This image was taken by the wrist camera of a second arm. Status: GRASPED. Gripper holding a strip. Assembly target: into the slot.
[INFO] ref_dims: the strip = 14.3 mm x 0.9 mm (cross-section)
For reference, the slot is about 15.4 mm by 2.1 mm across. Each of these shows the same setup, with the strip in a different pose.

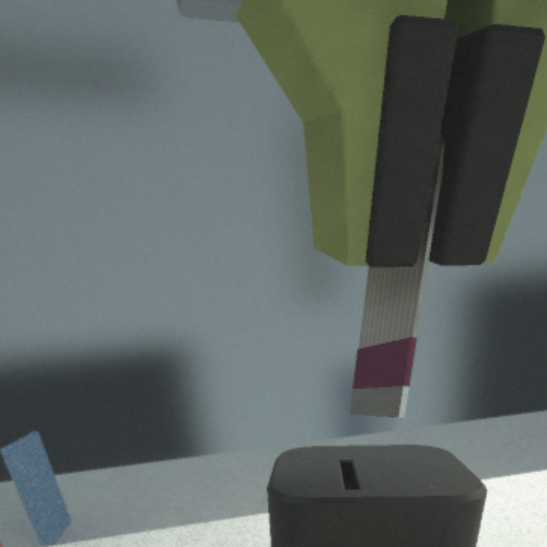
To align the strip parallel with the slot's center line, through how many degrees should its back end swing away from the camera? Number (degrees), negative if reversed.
-11

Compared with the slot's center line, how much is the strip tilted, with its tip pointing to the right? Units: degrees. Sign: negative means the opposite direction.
-5

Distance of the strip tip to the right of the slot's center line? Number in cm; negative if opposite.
+0.36

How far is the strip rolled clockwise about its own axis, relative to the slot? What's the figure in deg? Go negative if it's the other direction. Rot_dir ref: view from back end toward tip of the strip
-24

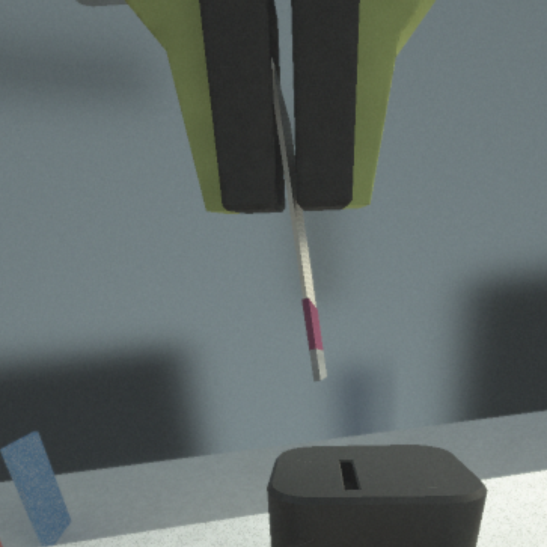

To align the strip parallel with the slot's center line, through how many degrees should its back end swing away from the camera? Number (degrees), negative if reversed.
-4

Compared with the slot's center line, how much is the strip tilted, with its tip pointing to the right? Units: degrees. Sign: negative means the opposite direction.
+9

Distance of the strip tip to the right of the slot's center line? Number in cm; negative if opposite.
-0.46

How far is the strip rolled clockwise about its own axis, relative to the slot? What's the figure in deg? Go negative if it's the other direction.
+5
